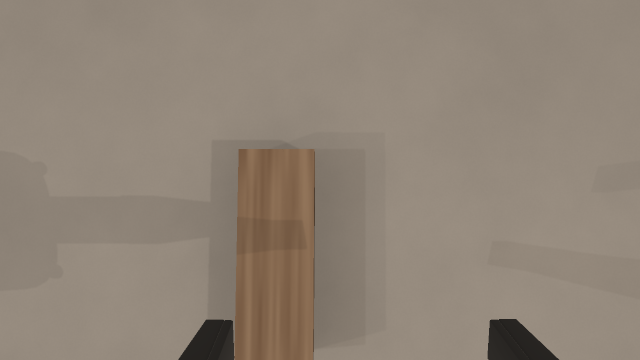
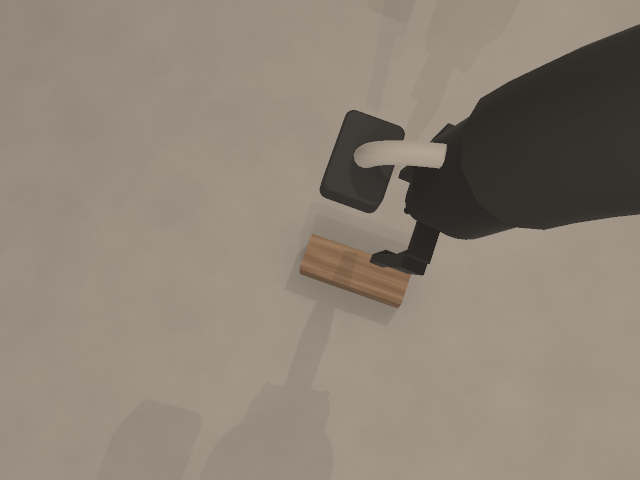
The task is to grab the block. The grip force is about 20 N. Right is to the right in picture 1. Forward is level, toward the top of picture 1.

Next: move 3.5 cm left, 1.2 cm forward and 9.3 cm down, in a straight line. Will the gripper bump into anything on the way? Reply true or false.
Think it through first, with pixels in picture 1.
Path of the gripper's tip: (360, 338) to (265, 258)
Height above the table: 11.4 cm to 2.1 cm
Nothing is in the way.
Answer: false

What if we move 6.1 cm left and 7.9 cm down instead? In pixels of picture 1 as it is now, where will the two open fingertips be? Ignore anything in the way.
(121, 291) and (274, 290)

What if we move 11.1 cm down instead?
(275, 281) and (407, 280)
